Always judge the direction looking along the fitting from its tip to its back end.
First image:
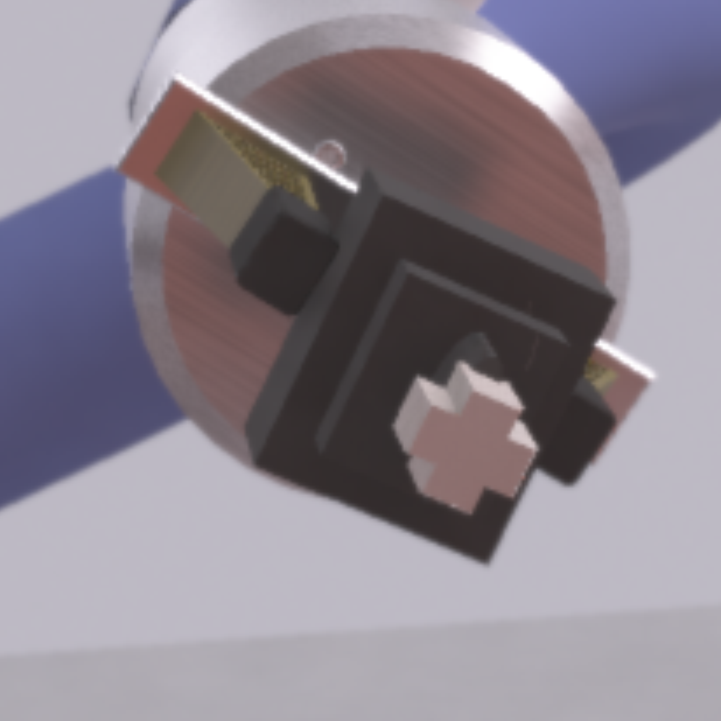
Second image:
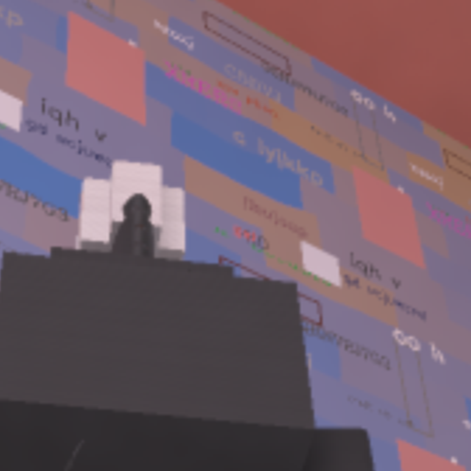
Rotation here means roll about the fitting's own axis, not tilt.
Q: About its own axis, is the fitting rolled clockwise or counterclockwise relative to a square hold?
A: Counterclockwise

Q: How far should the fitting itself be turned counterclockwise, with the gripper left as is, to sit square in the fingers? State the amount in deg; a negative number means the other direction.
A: -8
